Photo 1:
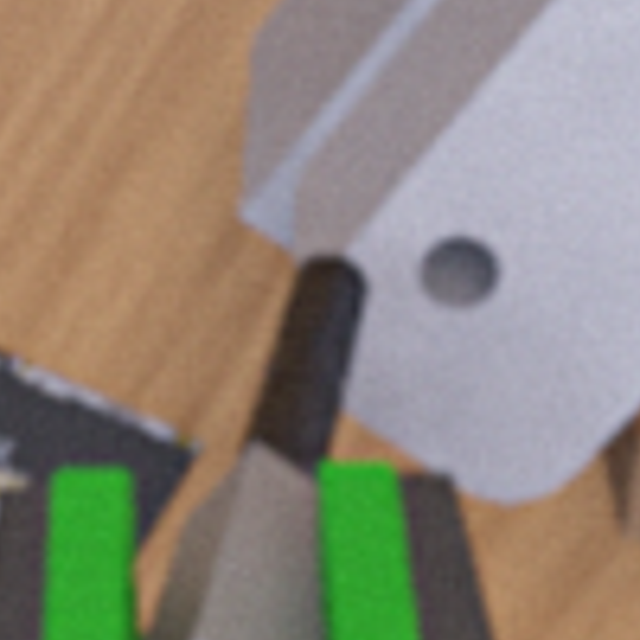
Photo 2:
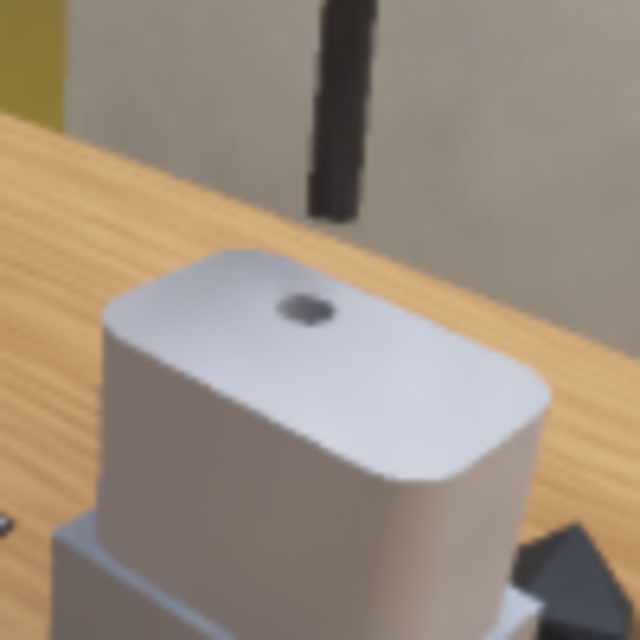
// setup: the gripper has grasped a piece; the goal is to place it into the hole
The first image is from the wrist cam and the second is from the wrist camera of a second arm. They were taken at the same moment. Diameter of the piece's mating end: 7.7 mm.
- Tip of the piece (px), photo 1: [330, 287]
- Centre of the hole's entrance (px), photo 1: [459, 272]
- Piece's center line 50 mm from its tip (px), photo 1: [248, 590]
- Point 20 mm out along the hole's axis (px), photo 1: [474, 366]
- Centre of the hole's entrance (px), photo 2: [305, 310]
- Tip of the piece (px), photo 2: [332, 214]
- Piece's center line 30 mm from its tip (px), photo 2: [349, 7]
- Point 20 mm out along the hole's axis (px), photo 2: [320, 177]
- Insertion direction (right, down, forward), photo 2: [-0.05, 0.86, 0.51]
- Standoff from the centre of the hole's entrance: 8.7 mm
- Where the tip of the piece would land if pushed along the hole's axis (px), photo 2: [325, 268]
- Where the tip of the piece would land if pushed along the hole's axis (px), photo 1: [329, 249]

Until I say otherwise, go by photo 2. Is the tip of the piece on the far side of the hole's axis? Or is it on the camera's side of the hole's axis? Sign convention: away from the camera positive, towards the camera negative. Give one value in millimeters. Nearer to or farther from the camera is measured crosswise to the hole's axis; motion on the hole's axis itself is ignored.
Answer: 13.2

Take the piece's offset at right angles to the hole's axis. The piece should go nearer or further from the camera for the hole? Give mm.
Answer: Nearer, 13.2 mm.

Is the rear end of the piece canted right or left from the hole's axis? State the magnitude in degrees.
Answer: Left, 1 degree

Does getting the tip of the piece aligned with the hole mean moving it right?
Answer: No

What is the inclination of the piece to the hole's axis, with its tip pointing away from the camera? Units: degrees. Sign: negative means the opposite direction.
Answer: -8

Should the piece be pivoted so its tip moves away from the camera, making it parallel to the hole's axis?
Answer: Yes

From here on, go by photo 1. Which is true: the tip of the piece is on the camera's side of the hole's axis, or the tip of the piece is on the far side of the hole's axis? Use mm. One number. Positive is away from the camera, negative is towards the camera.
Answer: -3.9
